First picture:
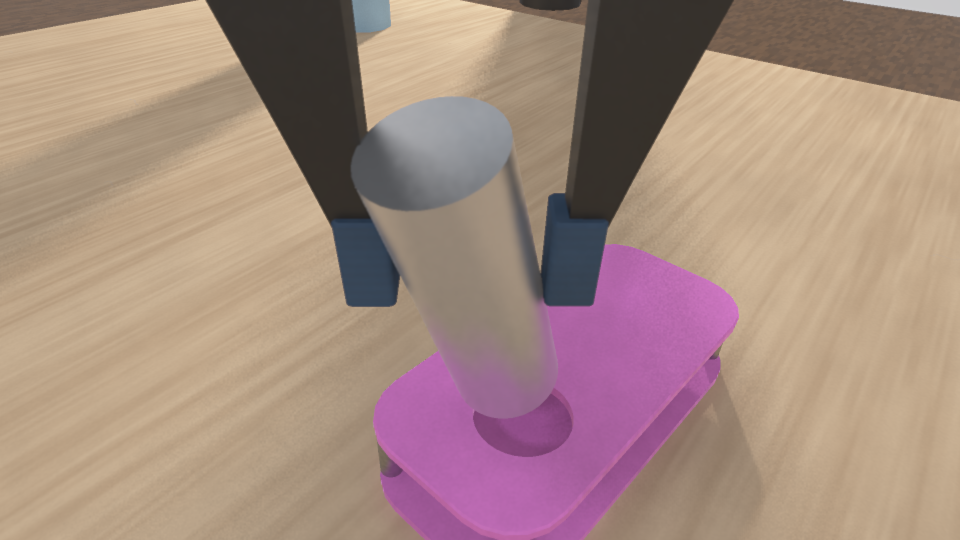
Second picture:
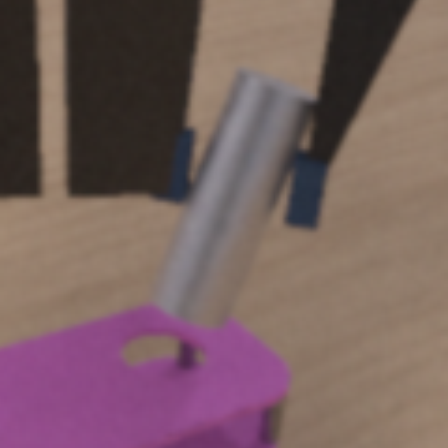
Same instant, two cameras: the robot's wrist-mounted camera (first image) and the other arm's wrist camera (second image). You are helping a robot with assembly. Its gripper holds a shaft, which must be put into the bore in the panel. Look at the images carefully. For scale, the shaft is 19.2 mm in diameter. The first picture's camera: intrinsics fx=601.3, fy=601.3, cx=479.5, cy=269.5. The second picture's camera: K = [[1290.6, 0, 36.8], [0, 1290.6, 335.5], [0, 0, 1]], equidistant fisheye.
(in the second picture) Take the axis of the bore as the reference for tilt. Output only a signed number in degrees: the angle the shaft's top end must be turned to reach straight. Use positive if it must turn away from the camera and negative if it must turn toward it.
-15

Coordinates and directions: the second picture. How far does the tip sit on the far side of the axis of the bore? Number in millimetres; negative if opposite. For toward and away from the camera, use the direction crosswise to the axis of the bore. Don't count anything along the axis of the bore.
0
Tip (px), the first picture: (506, 369)
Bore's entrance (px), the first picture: (523, 414)
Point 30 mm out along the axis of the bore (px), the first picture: (533, 296)
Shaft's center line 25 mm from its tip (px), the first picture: (479, 292)
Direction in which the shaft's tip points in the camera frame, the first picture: [0.20, 0.60, 0.78]
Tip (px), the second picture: (187, 308)
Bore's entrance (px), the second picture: (164, 352)
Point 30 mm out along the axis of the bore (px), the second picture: (178, 239)
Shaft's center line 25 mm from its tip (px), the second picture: (228, 207)
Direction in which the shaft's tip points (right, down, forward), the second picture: [-0.33, 0.88, 0.35]
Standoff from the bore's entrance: 13 mm
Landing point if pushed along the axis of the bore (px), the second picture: (181, 355)
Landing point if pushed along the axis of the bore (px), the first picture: (503, 415)

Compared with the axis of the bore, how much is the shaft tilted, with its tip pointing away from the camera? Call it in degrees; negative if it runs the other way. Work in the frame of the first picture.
18

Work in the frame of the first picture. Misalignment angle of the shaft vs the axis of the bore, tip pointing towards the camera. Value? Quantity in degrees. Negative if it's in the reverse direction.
-18
